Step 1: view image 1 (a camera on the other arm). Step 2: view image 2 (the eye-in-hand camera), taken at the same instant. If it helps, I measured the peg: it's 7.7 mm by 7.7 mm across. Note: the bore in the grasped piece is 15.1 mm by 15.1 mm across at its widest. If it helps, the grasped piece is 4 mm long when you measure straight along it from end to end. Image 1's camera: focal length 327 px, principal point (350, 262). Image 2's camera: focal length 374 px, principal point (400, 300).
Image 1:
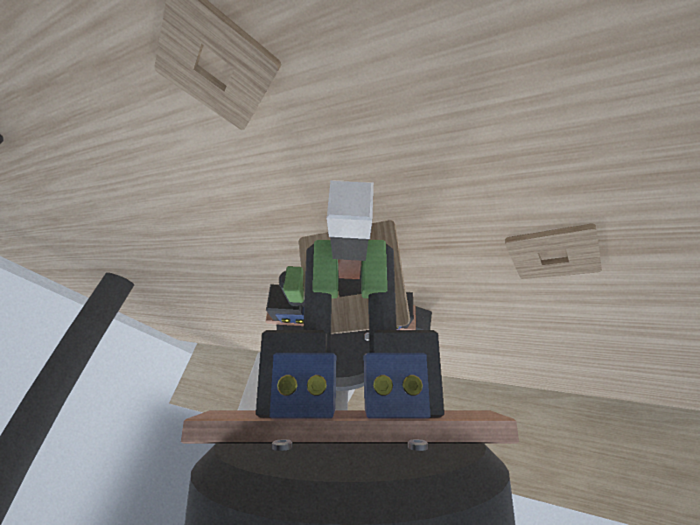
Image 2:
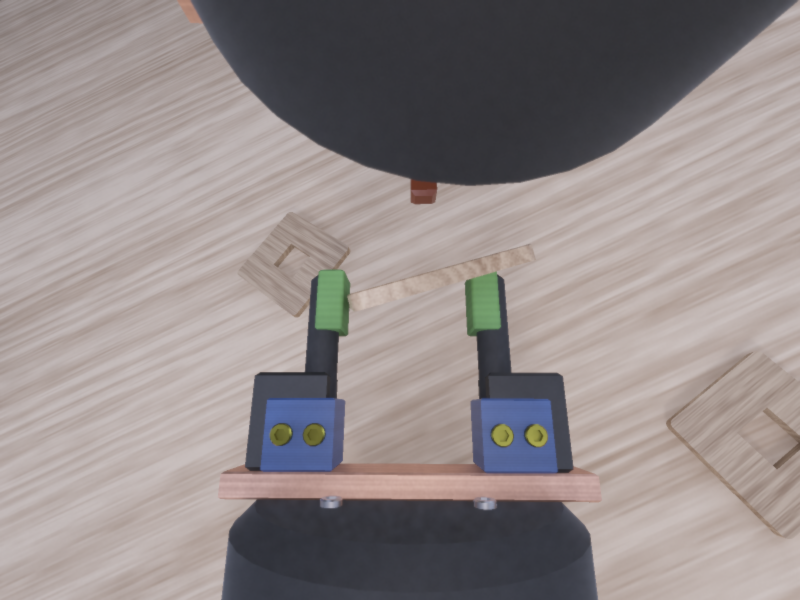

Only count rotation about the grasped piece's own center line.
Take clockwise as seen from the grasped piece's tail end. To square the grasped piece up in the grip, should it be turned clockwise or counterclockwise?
counterclockwise
